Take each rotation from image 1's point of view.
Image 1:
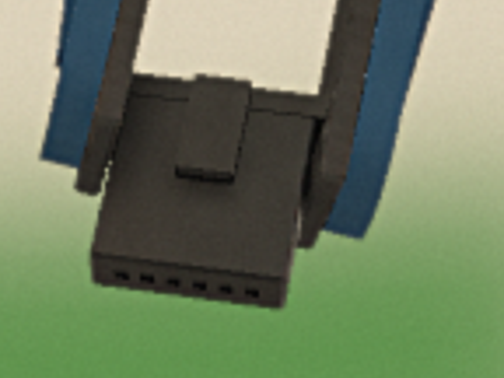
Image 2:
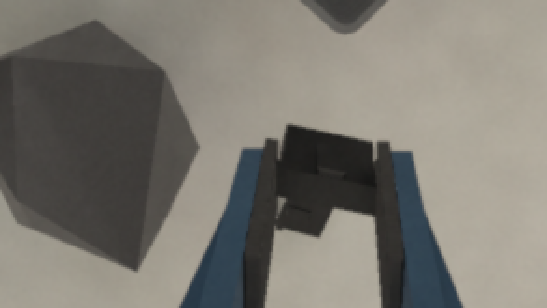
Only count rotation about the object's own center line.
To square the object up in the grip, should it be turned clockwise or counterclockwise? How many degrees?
12° clockwise

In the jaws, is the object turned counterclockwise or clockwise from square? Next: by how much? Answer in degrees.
12° counterclockwise
